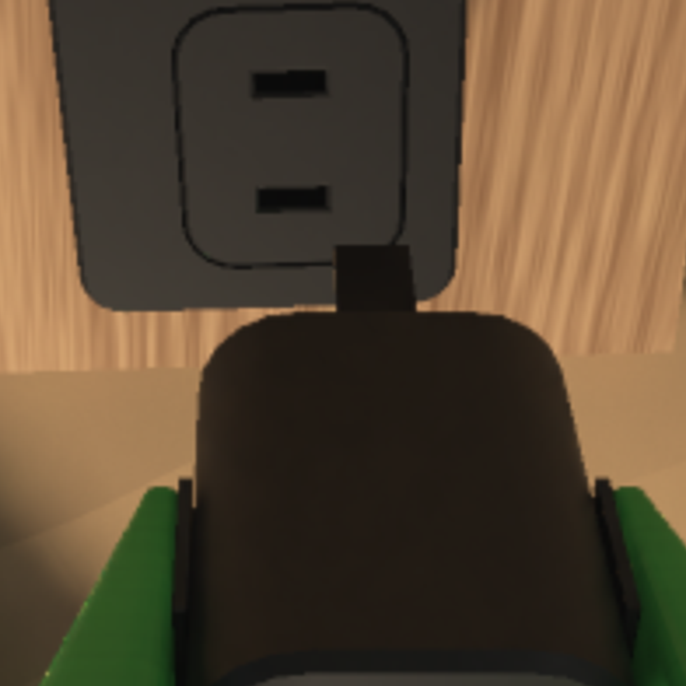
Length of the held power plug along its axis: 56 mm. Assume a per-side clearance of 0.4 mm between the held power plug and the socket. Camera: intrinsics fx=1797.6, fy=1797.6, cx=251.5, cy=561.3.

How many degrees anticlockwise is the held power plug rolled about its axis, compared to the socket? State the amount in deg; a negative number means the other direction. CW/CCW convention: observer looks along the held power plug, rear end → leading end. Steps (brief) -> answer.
Across its leading end, its midline runs from [330, 315] to [404, 315]
Matched to the socket, that would run from [330, 316] to [404, 314]
So it's rolled about 2° clockwise
Final answer: -2
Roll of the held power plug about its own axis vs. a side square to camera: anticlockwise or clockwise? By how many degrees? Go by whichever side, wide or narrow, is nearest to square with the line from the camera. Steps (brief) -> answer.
Across its leading end, its midline runs from [330, 315] to [404, 315]
Square to the camera, that would run from [331, 319] to [404, 311]
So it's rolled about 7° clockwise
Final answer: Clockwise, 7°
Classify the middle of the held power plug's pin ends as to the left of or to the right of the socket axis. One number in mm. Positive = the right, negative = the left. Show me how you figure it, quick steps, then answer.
Leading end at [367, 315], socket at [292, 142]
Gap along the axis ≈ 33.2 mm
Pushed straight in, it lands at [351, 136]
Its miss has a component of 59.4 px to the right
Scale that way ≈ 9.97 px/mm
Offset = 59.4 / 9.97 = 6.0 mm
Final answer: 6.0
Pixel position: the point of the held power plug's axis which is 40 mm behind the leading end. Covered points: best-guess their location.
[395, 627]
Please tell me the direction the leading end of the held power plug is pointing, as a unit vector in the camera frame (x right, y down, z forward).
[0.00, -0.64, 0.76]
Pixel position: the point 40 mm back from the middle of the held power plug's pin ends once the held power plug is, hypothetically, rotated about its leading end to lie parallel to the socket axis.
[395, 627]
